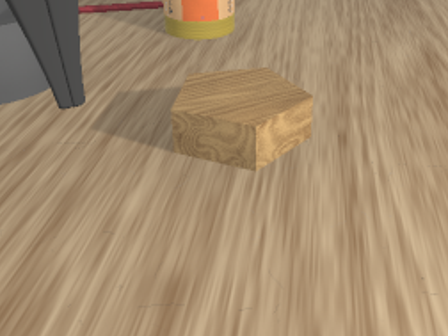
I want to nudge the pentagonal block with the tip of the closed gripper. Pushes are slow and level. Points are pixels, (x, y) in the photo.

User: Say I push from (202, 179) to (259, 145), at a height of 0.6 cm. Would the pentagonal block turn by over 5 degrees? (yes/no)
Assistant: yes
